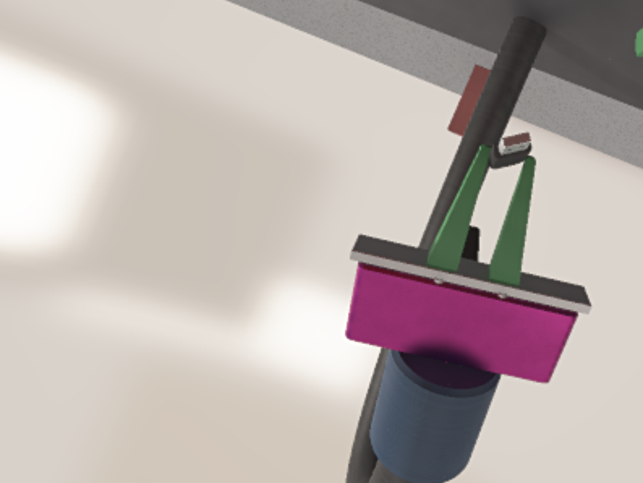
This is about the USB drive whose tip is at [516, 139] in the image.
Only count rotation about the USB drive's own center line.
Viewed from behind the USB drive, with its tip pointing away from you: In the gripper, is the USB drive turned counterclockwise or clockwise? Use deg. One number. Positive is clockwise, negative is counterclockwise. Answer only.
26
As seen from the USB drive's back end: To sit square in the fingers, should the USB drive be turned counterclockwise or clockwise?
counterclockwise
